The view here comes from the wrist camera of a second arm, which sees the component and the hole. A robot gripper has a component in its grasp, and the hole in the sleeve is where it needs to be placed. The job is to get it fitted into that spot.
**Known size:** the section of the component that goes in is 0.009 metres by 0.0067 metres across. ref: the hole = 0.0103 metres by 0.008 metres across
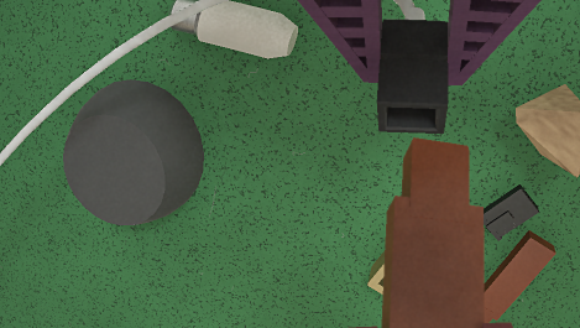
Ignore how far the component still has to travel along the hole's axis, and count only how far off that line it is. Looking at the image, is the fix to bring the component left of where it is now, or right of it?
The fix is to bring it left.
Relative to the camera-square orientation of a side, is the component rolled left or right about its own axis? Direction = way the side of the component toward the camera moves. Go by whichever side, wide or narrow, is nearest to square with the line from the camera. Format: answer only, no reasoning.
Right
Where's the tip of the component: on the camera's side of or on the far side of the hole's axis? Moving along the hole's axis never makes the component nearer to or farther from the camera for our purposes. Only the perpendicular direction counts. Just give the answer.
Camera's side
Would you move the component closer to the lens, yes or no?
No
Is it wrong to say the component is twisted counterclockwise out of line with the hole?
Yes
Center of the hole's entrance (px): (411, 119)
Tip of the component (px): (435, 150)
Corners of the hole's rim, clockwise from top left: (386, 108), (437, 110), (435, 130), (387, 128)
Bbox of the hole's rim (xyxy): [386, 108, 437, 130]
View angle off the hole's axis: 58°
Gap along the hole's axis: 18.8 mm
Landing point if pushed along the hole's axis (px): (436, 58)
